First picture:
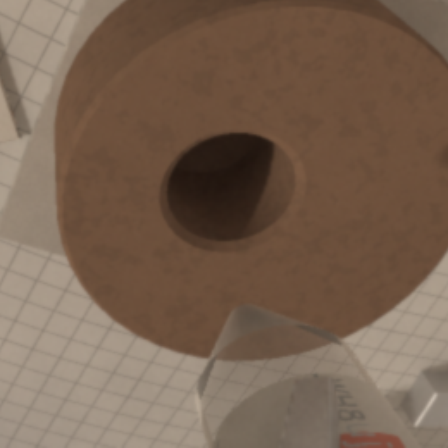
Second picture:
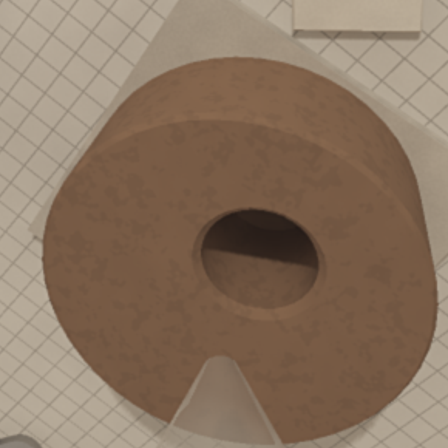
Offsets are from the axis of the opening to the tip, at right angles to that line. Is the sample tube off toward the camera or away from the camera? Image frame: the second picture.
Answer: toward the camera

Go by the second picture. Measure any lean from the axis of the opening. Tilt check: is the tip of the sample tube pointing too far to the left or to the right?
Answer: left

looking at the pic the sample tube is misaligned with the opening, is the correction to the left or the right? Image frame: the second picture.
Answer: to the right
